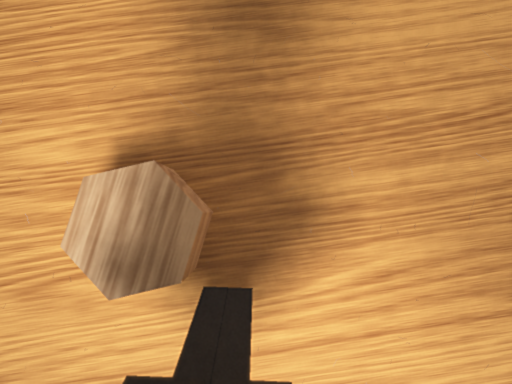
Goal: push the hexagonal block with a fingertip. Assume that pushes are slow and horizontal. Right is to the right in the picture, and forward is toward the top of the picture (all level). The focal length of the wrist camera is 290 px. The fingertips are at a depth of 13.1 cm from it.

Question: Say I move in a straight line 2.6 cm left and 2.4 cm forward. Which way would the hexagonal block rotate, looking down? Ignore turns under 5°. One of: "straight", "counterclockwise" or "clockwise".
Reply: straight

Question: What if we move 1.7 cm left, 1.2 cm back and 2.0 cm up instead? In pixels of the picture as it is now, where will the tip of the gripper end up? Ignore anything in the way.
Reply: (177, 353)

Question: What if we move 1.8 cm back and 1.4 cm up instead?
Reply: (224, 361)
